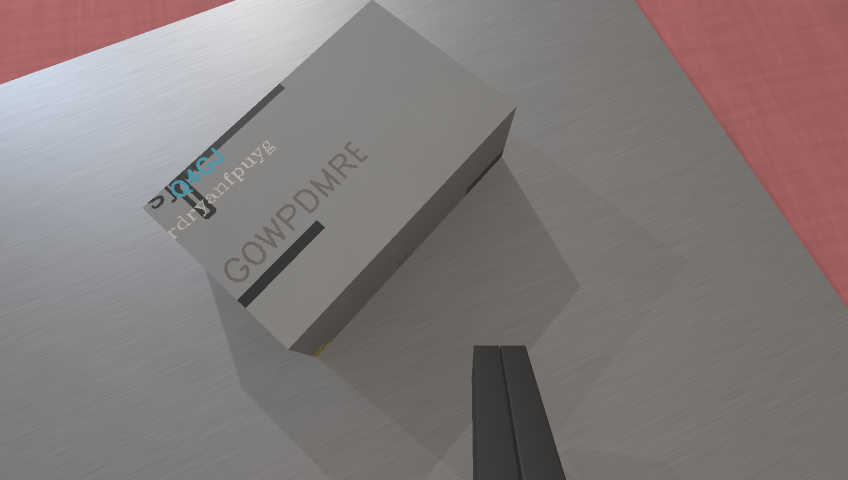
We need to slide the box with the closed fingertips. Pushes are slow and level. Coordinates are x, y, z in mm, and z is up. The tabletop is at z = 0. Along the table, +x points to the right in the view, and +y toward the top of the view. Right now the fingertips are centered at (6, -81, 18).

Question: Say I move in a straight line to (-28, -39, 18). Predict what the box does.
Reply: It slides along with almost no turn.

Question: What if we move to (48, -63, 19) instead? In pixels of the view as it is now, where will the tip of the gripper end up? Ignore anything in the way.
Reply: (665, 291)

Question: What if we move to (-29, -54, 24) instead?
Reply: (359, 252)
